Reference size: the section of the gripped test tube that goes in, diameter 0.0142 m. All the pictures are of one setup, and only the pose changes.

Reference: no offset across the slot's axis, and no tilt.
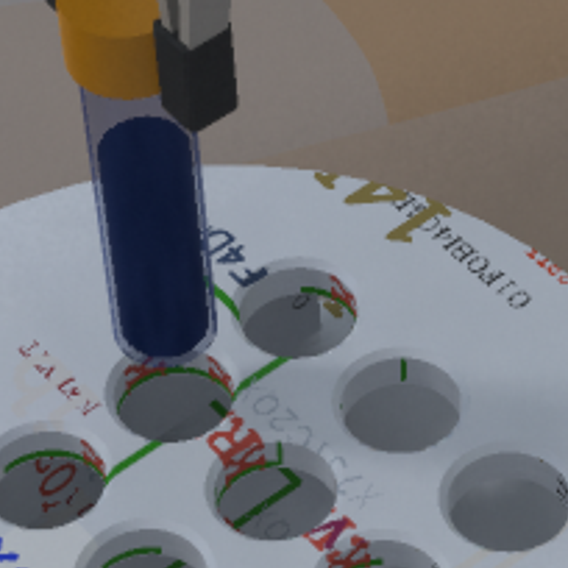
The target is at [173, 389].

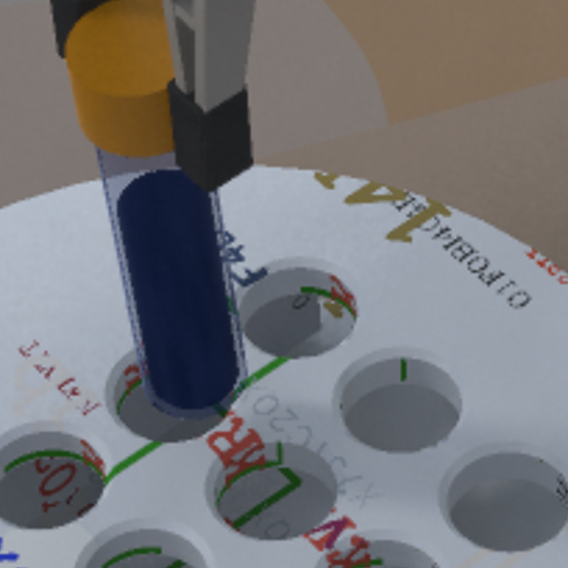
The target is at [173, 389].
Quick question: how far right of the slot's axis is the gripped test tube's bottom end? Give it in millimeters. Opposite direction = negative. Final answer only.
3.2
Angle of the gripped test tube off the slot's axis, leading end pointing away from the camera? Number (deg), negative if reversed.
0
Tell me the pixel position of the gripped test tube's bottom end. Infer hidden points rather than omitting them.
[195, 381]

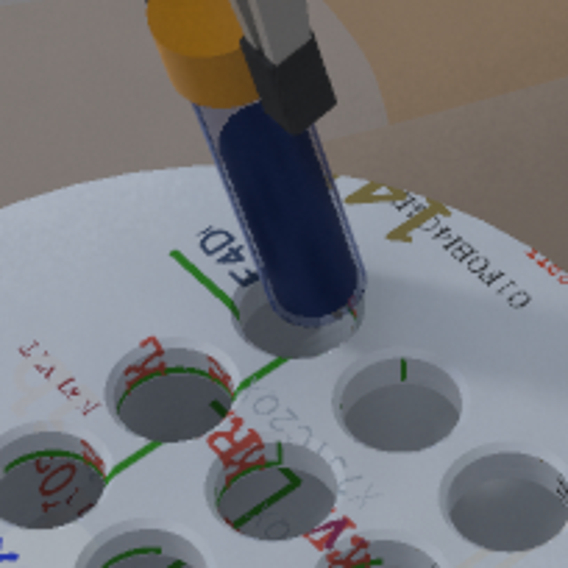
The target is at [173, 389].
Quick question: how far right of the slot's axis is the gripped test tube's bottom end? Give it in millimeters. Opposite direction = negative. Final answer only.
21.4
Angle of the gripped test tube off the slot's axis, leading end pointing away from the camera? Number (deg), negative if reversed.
6
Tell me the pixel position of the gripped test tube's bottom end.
[318, 288]

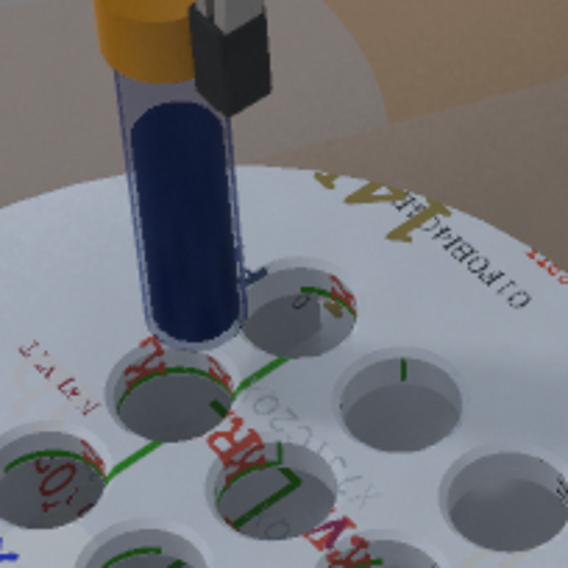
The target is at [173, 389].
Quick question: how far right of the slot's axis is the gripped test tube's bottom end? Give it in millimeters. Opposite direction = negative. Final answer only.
4.4
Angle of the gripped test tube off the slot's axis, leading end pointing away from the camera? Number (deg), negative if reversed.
0
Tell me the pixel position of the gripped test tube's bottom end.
[196, 315]

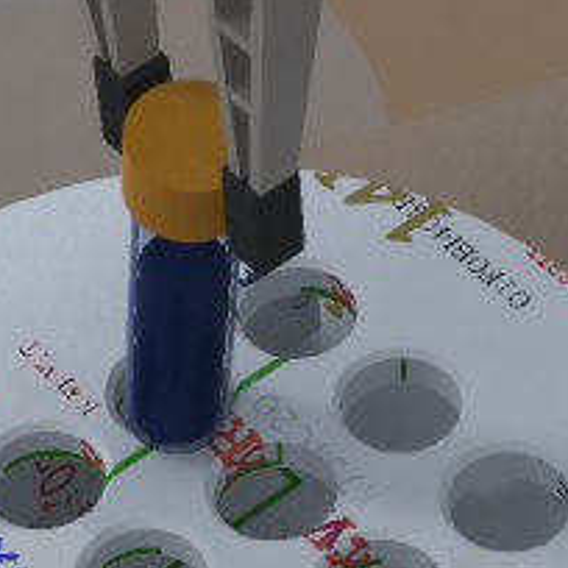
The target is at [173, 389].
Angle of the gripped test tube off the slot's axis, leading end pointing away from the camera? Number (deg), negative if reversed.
8
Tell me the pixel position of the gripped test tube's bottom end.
[175, 413]

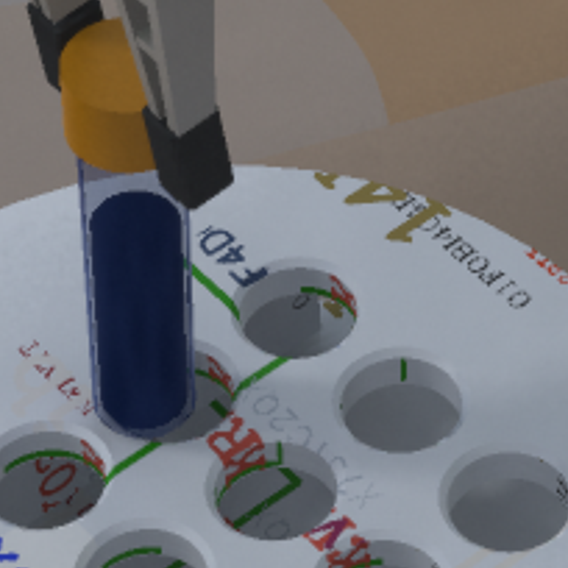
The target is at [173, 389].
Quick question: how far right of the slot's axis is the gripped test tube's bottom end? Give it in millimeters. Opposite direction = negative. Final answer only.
-4.1
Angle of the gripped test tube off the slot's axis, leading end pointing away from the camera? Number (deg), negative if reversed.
-1
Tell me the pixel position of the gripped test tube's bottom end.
[144, 403]
